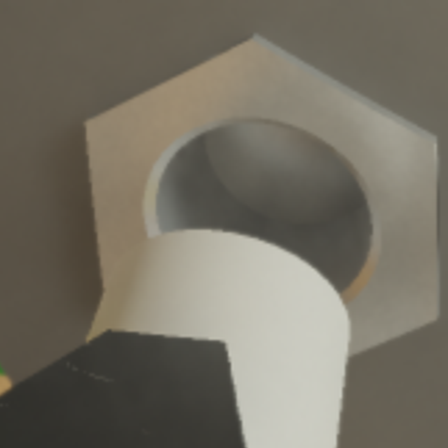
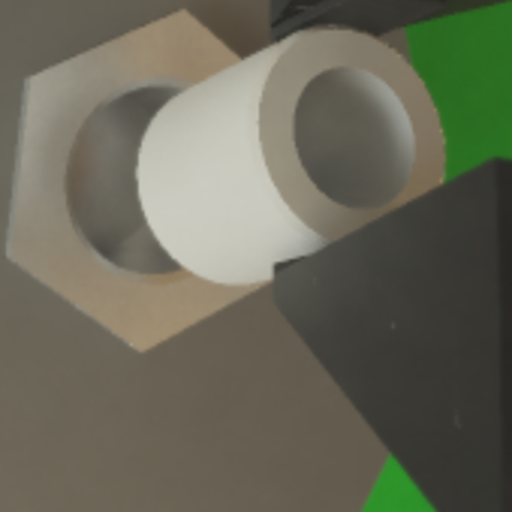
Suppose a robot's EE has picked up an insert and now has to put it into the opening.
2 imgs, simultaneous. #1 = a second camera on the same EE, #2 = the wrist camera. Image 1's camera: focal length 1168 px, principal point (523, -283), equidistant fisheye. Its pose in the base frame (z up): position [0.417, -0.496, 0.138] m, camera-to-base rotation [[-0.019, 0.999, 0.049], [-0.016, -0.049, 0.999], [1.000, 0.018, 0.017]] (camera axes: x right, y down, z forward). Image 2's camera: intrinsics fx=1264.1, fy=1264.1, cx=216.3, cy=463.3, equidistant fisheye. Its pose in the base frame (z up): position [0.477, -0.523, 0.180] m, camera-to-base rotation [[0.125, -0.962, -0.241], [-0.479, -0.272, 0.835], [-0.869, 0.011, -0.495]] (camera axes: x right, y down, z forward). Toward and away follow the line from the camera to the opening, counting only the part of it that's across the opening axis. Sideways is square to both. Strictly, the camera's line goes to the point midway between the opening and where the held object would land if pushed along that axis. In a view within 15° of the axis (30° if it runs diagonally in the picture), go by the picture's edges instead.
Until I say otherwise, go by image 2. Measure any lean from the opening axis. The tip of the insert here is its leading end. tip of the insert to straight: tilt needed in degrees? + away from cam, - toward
-2°
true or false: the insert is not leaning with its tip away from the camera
false
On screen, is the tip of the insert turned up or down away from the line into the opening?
down
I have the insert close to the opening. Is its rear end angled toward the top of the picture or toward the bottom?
Top
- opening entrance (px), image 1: (260, 226)
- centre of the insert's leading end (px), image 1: (227, 316)
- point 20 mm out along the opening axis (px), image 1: (216, 331)
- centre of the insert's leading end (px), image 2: (231, 183)
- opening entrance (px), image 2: (162, 181)
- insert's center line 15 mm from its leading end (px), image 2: (309, 154)
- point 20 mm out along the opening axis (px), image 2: (250, 196)
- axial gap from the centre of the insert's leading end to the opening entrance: 16 mm
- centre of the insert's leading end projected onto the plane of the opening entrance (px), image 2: (164, 172)
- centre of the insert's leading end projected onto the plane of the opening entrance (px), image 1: (260, 235)
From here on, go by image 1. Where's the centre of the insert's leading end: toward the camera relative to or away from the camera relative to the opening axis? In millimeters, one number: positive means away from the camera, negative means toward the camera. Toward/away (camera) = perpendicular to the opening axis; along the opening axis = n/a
1
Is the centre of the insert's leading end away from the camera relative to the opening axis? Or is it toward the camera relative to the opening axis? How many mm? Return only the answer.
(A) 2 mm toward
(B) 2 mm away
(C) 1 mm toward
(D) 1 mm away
D
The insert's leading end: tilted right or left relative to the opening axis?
left
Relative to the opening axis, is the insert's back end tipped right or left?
right
